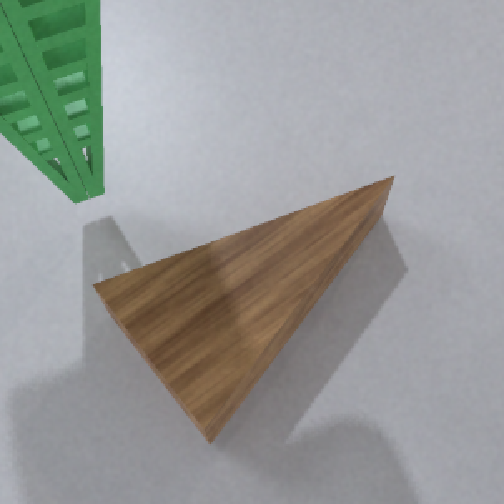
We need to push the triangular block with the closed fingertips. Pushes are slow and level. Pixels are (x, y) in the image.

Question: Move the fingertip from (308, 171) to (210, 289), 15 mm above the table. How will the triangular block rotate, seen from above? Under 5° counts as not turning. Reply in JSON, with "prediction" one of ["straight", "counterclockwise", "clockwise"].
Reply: {"prediction": "straight"}
